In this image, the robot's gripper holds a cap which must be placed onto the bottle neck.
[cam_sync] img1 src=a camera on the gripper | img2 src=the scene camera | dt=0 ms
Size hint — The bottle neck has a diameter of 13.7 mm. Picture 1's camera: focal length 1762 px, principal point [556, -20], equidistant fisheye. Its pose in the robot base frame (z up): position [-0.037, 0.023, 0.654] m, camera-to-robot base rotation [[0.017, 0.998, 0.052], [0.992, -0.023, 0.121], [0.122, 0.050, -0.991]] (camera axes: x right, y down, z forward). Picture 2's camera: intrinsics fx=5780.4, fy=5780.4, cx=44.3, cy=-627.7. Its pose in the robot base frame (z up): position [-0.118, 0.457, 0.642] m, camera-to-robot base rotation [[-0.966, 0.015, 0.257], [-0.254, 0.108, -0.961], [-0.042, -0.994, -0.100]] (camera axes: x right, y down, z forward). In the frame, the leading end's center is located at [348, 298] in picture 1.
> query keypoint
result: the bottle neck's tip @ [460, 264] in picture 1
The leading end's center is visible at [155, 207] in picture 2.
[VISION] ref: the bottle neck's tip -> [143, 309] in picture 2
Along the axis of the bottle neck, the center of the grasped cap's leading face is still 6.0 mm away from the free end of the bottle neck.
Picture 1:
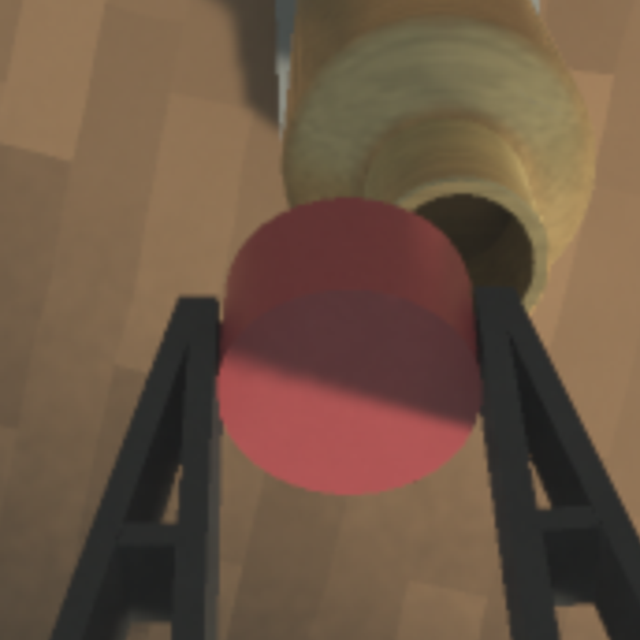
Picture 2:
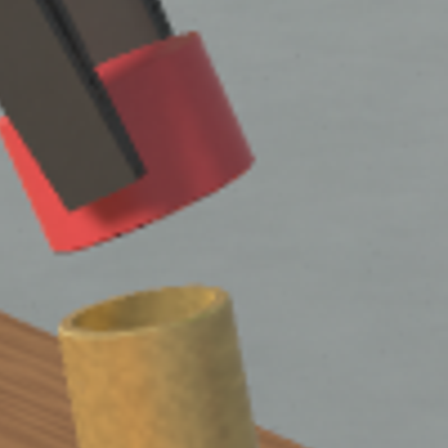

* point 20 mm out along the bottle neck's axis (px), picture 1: [482, 372]
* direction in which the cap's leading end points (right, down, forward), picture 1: [-0.11, -0.43, 0.90]
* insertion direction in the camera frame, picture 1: [-0.12, -0.19, 0.97]
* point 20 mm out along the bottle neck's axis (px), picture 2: [97, 58]
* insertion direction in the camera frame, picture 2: [0.18, 0.98, 0.06]
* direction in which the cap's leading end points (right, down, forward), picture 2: [0.41, 0.91, -0.02]
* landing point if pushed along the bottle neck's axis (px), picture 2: [168, 281]
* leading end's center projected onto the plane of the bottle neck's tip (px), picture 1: [347, 269]
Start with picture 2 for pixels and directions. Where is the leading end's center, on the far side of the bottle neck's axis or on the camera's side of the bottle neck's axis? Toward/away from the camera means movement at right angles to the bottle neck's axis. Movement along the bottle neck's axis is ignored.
far side
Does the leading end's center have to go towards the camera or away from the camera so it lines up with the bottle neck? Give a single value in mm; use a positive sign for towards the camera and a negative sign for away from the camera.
8.1
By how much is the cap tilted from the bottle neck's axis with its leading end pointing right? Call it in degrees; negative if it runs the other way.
14
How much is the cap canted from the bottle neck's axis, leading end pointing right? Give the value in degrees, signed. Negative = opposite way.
14
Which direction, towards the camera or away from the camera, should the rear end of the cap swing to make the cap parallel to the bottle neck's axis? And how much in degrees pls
5° towards
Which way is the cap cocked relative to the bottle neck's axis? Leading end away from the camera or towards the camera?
towards
